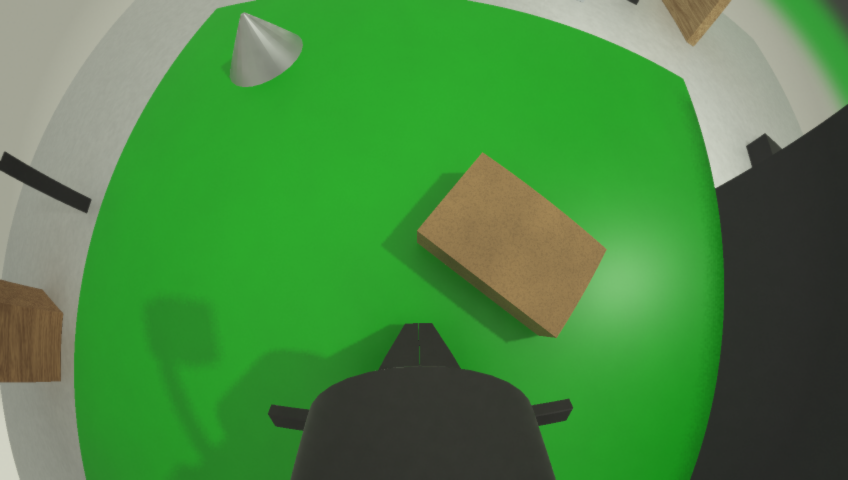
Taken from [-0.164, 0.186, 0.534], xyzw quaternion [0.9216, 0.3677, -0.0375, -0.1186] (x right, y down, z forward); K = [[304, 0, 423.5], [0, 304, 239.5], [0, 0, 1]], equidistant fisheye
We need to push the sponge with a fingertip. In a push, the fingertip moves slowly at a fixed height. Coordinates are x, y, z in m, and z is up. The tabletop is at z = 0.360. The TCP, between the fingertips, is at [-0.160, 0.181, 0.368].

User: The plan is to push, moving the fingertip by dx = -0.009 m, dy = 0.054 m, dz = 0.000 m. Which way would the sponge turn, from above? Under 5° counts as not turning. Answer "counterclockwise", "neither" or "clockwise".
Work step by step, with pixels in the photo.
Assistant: The push goes from [418, 326] to [472, 244].
In the photo, it goes mostly up.
The center of mass is at [513, 246].
The push's line passes left of the center of mass.
Pushing up, left of the center of mass, turns it clockwise.
Answer: clockwise

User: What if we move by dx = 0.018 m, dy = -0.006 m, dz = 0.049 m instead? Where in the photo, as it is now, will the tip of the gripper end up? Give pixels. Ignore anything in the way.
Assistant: [441, 373]
